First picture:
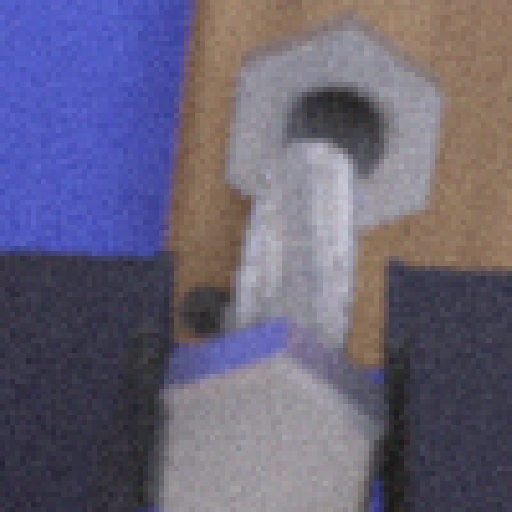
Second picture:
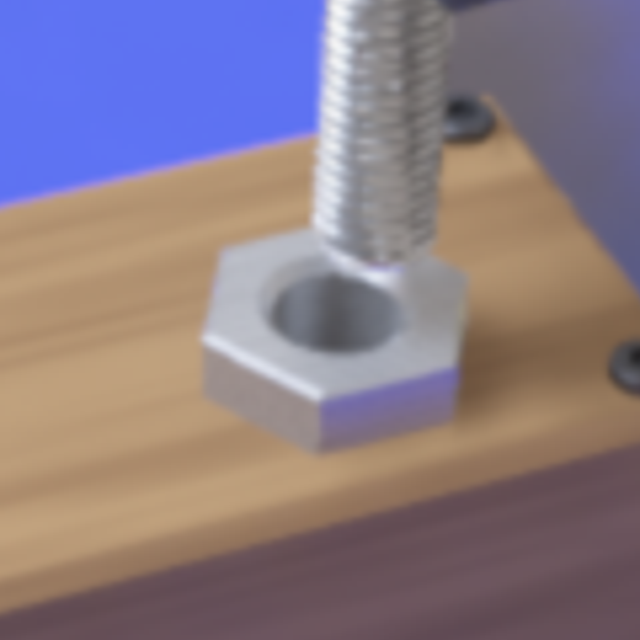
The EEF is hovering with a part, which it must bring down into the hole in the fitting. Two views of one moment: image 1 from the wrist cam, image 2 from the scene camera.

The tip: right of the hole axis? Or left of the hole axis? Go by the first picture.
left
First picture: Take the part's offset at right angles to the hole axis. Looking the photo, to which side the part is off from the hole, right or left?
Left
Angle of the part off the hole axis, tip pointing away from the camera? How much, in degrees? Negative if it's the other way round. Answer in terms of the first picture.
0
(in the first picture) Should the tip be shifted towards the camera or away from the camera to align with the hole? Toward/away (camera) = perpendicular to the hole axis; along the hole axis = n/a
towards
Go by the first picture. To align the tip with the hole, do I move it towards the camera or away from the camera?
towards
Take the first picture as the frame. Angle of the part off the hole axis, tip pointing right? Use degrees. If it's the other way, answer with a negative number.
1
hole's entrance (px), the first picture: x=333, y=141
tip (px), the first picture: x=311, y=188
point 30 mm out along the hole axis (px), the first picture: x=324, y=262
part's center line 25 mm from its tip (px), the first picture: x=294, y=294
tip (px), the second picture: x=375, y=234
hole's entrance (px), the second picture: x=337, y=303
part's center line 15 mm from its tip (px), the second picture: x=384, y=84
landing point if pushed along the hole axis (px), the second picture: x=371, y=308
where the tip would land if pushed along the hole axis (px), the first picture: x=314, y=160
